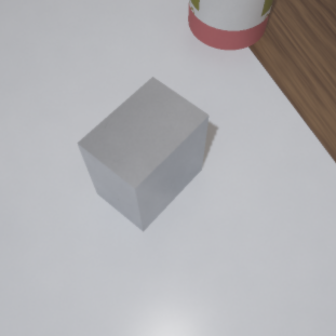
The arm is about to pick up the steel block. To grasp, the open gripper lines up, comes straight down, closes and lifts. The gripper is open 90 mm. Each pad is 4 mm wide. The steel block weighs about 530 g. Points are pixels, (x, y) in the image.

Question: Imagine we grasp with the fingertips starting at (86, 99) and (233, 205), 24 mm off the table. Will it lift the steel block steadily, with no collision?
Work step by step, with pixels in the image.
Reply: Way in: clear.
The fingers overlap it by 23 mm from their tips.
Width at the pads: 31 mm
Once gripped, the pads press on it head-on.
Weight: about 530 g
Center of mass: (147, 158), 6 mm horizontally from the middle of where it's gripped
The pads can hold that.
Answer: Yes.
